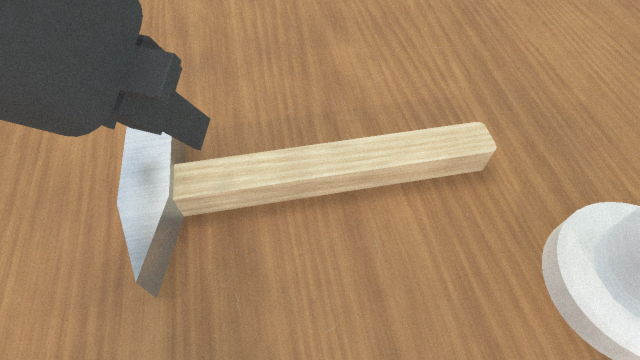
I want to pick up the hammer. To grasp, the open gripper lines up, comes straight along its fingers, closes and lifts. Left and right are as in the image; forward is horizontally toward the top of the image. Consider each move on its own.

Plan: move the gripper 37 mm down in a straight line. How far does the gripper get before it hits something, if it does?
About 21 mm

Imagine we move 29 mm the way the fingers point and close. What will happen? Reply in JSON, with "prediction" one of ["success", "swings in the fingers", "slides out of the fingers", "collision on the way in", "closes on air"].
{"prediction": "collision on the way in"}

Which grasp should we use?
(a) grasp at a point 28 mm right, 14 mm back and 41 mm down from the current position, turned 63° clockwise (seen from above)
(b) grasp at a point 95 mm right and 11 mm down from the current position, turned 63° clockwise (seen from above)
(a)

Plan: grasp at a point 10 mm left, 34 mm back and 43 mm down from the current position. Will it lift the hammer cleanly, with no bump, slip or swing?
Yes.

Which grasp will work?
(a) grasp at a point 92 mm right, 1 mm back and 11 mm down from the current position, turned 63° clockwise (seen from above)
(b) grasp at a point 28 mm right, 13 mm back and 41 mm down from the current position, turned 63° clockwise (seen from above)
(b)

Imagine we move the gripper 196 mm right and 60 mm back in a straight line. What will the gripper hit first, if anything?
Nothing

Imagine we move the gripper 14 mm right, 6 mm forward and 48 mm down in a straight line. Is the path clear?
No

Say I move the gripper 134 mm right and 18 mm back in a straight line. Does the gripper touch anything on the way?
No

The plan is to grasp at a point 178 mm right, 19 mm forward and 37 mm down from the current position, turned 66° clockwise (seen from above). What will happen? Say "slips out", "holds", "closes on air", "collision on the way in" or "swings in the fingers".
swings in the fingers
